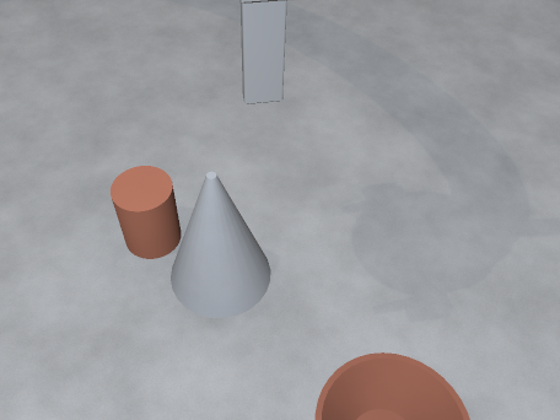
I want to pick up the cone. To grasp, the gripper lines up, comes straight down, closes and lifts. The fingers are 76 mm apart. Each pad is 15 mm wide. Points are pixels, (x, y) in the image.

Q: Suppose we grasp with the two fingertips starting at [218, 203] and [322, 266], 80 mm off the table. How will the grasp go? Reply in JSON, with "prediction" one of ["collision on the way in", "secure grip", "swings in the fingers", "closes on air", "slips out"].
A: {"prediction": "collision on the way in"}
